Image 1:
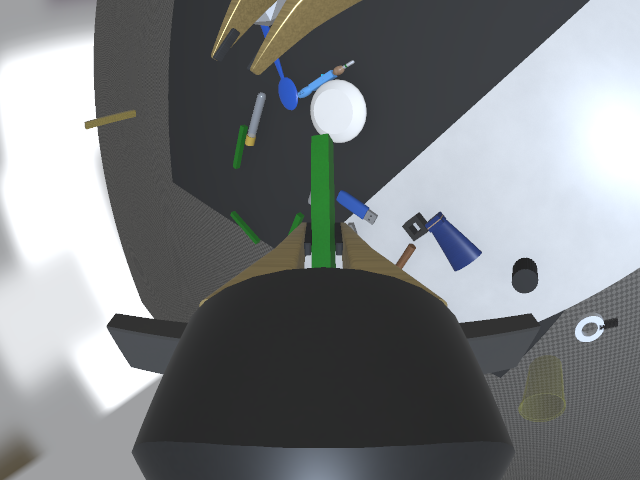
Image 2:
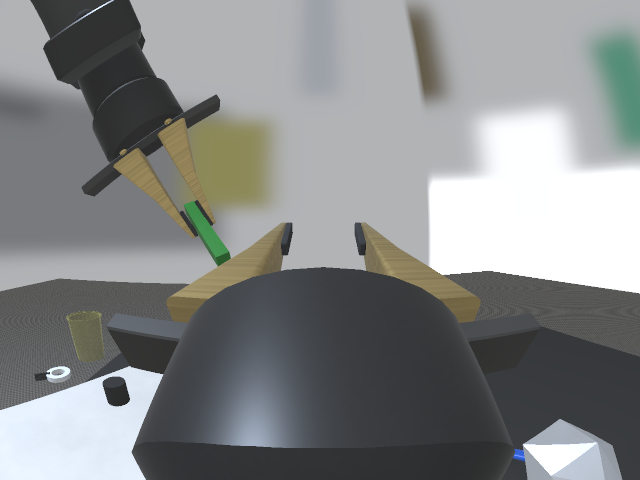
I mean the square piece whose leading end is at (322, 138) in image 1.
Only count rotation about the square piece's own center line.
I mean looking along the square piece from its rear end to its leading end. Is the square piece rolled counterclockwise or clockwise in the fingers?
counterclockwise
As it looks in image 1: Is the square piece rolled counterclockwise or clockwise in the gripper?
counterclockwise
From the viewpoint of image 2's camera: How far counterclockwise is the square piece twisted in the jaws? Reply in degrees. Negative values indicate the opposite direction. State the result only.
-18
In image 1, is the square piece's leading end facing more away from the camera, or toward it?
away
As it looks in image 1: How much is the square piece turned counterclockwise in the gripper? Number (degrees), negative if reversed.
18
